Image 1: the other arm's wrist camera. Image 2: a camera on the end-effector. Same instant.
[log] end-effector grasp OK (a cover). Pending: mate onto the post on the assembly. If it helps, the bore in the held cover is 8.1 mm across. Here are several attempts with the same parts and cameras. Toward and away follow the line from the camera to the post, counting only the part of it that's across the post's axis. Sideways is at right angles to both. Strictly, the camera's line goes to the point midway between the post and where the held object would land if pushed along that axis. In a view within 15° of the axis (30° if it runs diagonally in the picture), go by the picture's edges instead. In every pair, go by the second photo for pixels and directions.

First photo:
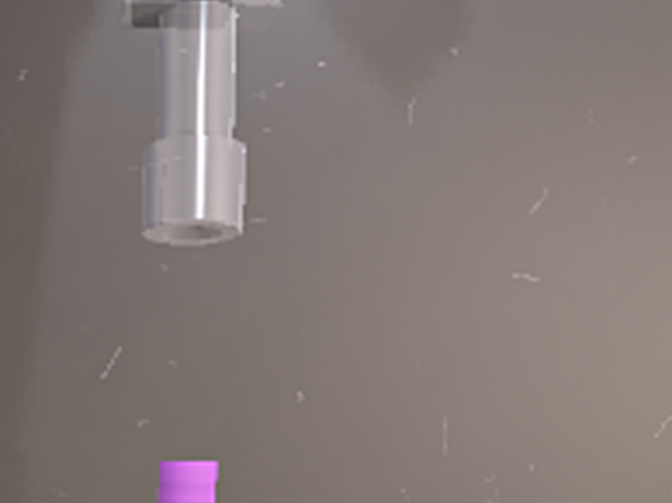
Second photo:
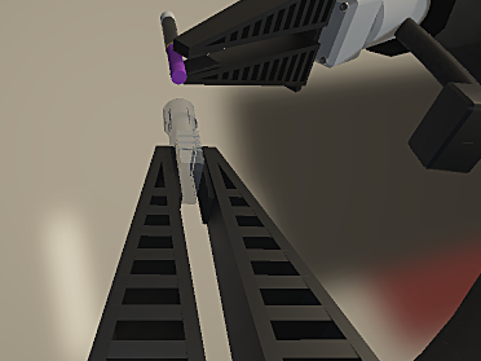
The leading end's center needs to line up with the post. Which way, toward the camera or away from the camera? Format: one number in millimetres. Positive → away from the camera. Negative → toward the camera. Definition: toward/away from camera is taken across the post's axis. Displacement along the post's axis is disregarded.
1

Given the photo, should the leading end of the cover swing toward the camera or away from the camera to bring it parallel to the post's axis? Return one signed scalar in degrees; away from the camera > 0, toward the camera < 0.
0

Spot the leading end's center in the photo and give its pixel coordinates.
[178, 111]

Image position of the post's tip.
[178, 77]

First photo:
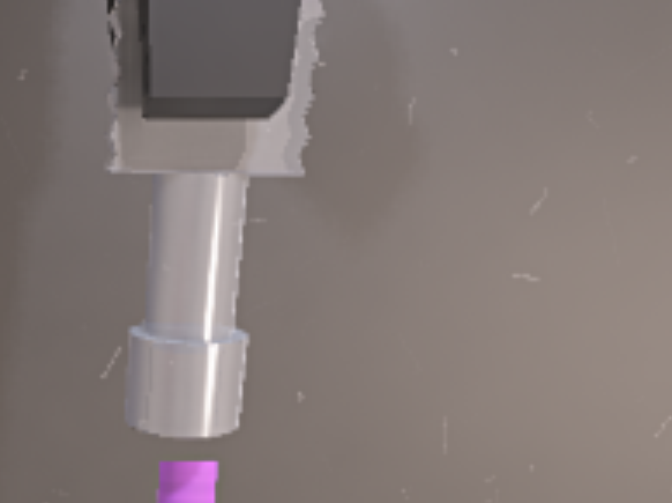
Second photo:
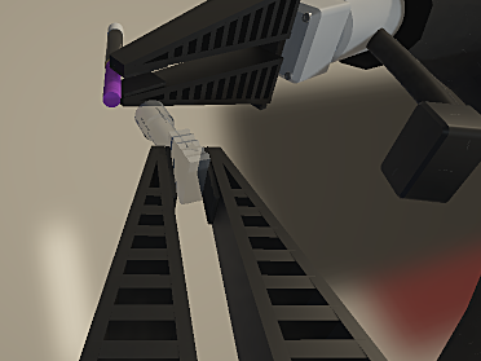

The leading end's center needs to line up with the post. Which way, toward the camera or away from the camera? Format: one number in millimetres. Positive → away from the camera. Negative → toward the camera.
-4

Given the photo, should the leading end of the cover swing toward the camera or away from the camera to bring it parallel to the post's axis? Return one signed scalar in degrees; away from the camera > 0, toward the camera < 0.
1

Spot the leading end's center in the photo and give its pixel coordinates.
[149, 113]

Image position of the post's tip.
[111, 99]

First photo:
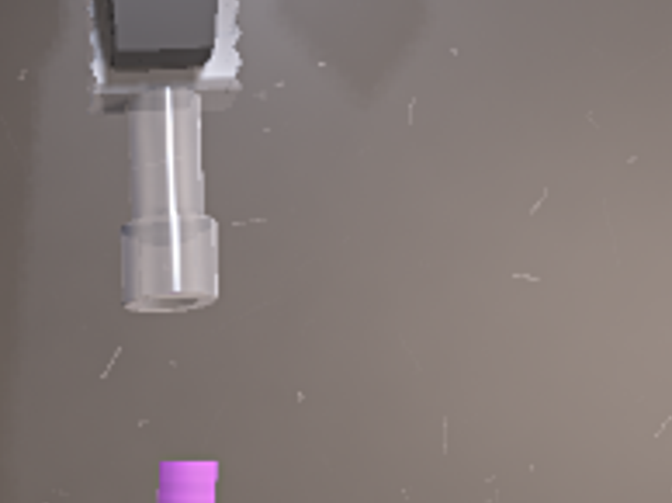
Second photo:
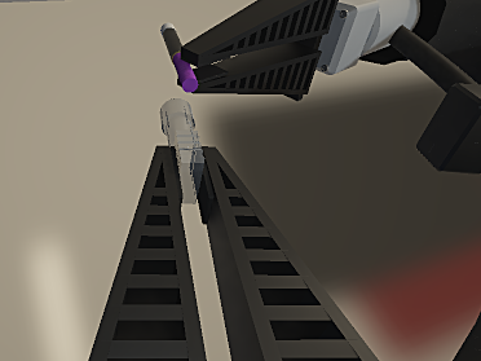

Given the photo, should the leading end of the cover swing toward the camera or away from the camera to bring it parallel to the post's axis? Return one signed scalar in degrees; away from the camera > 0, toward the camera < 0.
2

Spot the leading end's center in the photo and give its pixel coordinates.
[175, 111]

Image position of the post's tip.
[190, 85]

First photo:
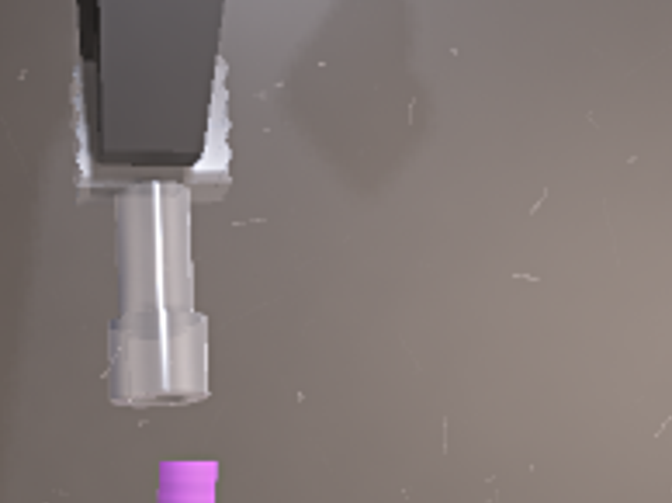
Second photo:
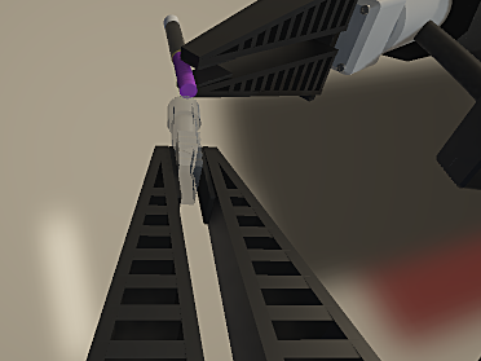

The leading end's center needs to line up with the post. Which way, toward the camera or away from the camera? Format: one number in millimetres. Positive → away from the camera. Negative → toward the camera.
-3

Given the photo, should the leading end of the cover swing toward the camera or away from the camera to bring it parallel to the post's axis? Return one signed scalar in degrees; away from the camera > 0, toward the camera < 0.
2

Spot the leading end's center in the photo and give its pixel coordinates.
[183, 108]

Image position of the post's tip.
[188, 91]
